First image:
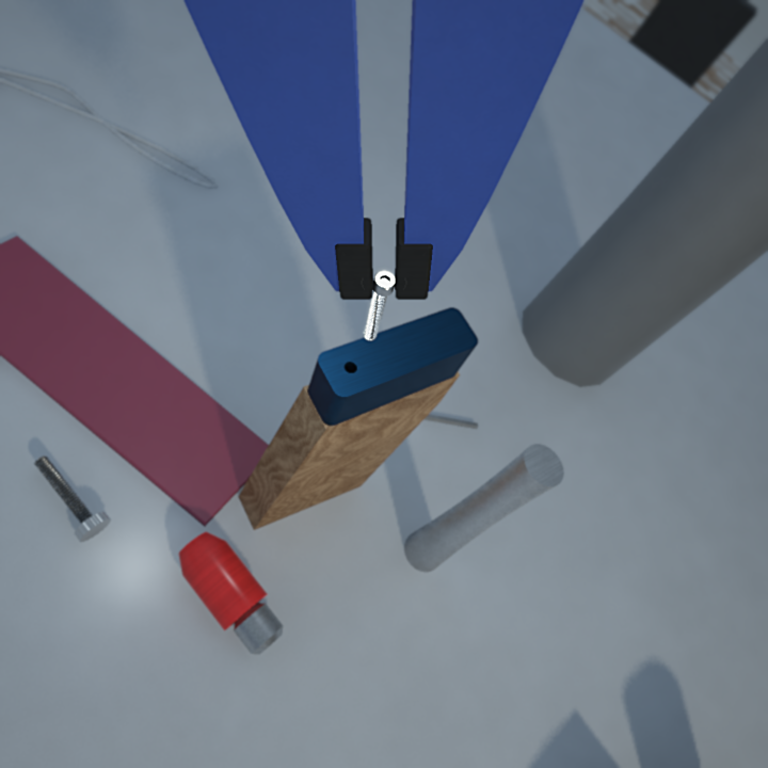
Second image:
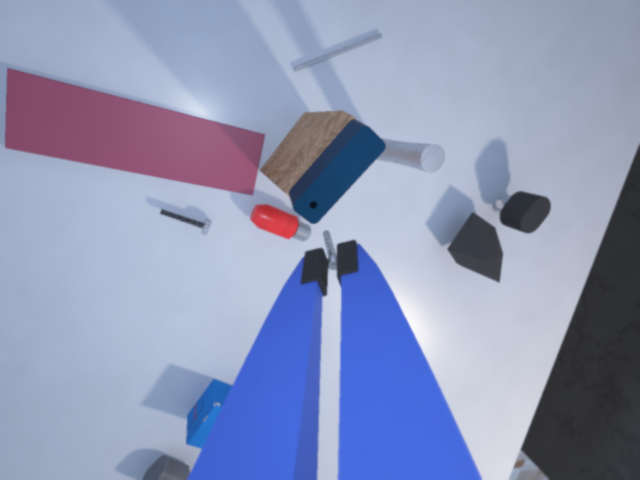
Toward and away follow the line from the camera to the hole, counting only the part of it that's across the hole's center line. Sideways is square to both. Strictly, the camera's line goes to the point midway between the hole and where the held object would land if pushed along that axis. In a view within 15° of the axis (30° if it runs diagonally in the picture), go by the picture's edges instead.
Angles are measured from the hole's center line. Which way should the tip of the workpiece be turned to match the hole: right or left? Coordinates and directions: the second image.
Left
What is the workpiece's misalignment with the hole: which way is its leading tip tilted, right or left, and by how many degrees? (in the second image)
Right, 5 degrees
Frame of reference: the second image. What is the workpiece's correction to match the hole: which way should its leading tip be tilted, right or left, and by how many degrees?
Left, 5 degrees
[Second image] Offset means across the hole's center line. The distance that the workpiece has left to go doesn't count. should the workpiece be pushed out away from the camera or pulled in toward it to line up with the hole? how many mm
pulled in toward the camera, 4 mm
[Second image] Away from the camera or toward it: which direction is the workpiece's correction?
Toward the camera.
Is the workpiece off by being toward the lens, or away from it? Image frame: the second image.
Away from the lens, 4 mm.
